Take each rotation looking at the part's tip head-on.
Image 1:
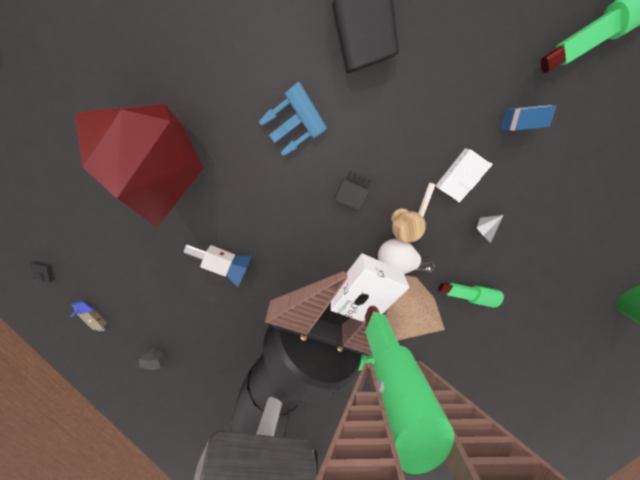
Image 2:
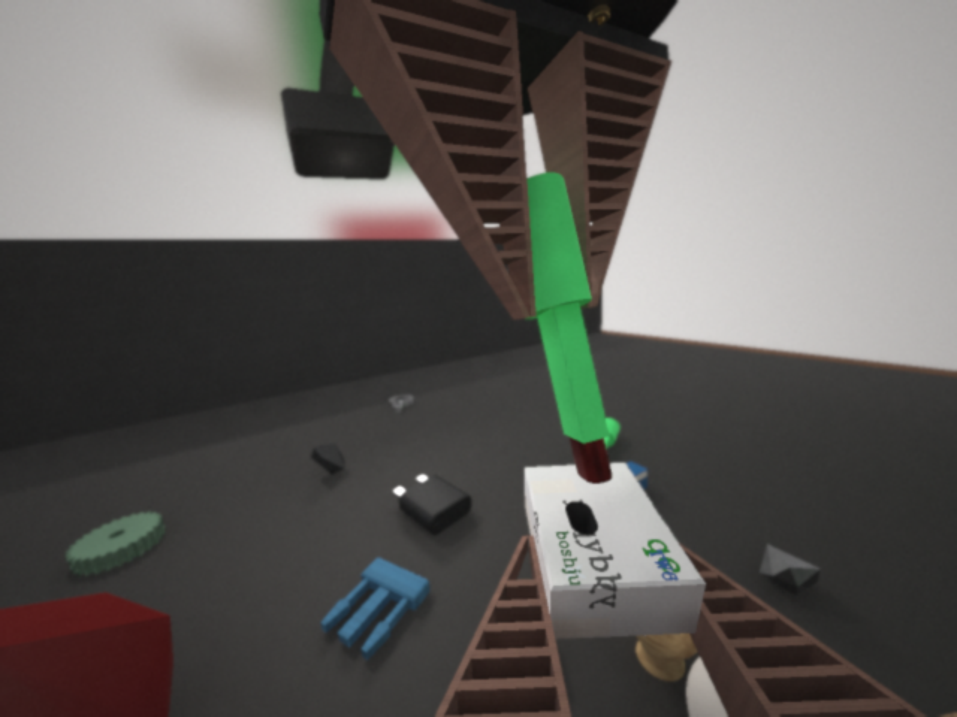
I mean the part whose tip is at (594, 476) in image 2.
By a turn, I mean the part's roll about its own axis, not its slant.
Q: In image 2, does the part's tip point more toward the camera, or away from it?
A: Away
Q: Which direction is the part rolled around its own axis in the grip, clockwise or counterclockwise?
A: Counterclockwise
